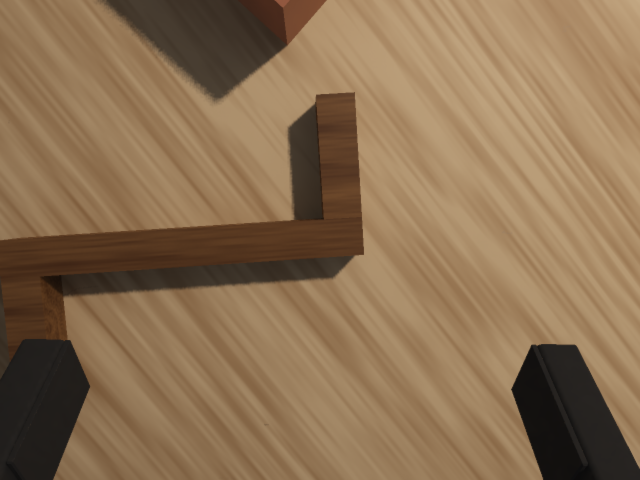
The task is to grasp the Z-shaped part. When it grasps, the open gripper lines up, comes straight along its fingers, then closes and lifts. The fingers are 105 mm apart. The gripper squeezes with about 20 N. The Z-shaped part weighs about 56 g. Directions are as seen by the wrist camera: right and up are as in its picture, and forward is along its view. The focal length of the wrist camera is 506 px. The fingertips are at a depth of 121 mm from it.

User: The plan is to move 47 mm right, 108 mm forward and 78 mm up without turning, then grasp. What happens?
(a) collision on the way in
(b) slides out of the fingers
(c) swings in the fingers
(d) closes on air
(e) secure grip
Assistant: e

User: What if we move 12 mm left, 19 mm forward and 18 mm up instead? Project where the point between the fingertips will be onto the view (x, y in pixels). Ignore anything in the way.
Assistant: (261, 284)

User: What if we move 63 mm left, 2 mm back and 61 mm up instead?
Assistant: (34, 106)

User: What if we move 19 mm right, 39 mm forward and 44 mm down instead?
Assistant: (366, 473)

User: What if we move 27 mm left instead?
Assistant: (189, 365)
